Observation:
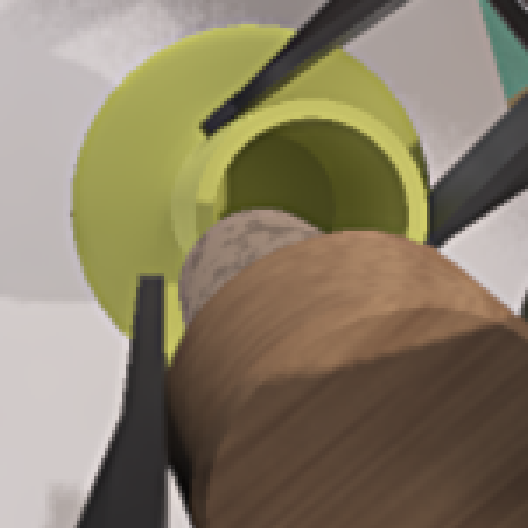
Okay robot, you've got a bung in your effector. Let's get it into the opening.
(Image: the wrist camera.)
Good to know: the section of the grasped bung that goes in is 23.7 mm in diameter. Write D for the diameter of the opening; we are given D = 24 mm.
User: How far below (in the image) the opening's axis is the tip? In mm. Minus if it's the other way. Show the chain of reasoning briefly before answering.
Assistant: Tip at [254, 283], opening at [311, 216]
Gap along the axis ≈ 5.1 mm
Pushed straight in, it lands at [248, 278]
Its miss has a component of 62.7 px down in the image
Scale that way ≈ 8.24 px/mm
Offset = 62.7 / 8.24 = 7.6 mm
So: 7.6

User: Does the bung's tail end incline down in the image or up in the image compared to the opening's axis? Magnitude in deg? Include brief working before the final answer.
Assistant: Tip at [254, 283]
30 mm back along its center line: [350, 420]
If it were straight, that would be at [307, 316]
The difference has a component of 107.4 px down in the image
At about 11.33 px/mm, that's 107.4 / 11.33 = 9.5 mm
Its tail end leans asin(9.5 / 30) = 18° that way, so its tip points up in the image
So: Down, 18 degrees

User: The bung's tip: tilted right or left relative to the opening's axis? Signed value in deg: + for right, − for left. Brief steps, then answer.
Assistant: Tip at [254, 283]
30 mm back along its center line: [350, 420]
If it were straight, that would be at [307, 316]
The difference has a component of 47.4 px right
At about 11.24 px/mm, that's 47.4 / 11.24 = 4.2 mm
Its tail end leans asin(4.2 / 30) = 8° that way, so its tip points left
So: -8

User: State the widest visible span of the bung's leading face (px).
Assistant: 156 px

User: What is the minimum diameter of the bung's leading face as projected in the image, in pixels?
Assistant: 136 px

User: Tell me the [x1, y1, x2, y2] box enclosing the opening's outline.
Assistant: [213, 117, 408, 314]

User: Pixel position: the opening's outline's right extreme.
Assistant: [408, 215]

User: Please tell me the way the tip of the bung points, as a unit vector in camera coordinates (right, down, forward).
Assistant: [-0.18, -0.32, 0.93]

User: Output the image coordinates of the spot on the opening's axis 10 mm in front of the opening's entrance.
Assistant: [330, 219]
